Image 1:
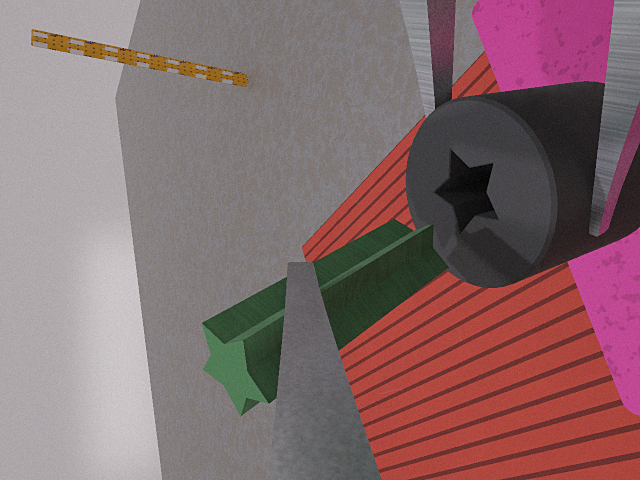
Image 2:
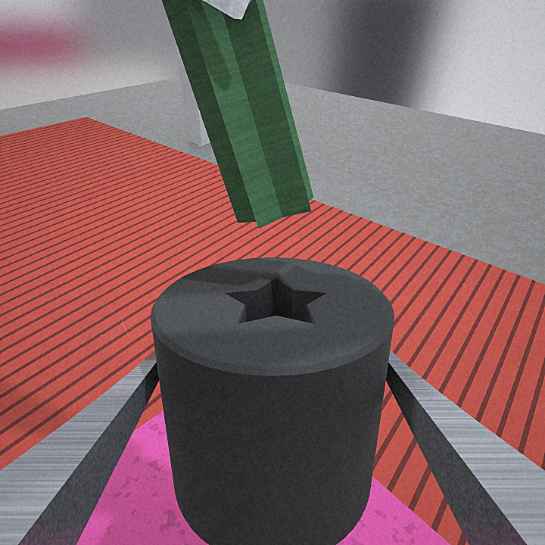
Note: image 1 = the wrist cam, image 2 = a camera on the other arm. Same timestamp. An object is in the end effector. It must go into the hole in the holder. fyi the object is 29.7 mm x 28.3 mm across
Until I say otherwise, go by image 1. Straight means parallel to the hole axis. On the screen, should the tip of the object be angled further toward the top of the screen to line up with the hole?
No
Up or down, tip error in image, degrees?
Up 9°
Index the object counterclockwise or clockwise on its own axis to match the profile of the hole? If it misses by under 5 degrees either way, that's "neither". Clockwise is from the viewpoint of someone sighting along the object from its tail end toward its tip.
Clockwise
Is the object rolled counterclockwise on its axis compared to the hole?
Yes
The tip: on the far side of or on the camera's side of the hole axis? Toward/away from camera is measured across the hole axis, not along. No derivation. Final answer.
Far side
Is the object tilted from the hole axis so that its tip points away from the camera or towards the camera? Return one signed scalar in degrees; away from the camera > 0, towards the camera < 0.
14
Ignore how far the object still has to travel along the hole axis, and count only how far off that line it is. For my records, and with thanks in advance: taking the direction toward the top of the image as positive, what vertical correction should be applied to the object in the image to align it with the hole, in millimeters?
+17.1 mm
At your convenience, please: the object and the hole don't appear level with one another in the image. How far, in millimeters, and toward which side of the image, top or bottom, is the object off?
Toward the bottom, 17.1 mm
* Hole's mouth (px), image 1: (465, 192)
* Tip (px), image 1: (415, 250)
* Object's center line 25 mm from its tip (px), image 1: (379, 273)
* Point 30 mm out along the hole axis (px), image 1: (410, 206)
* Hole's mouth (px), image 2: (275, 299)
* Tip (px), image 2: (278, 212)
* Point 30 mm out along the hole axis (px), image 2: (276, 210)
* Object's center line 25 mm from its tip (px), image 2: (257, 142)
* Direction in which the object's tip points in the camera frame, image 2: [0.29, 0.88, 0.37]
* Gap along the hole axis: 24.2 mm
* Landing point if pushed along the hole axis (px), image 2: (277, 274)
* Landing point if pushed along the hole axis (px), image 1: (457, 236)
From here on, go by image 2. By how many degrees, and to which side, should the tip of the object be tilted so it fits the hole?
17° to the left
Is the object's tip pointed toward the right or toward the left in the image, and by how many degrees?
Toward the right, 17°
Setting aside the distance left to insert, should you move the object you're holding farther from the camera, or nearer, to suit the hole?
Nearer
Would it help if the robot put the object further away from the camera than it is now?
No
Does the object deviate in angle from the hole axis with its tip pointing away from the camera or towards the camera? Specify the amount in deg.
0 degrees
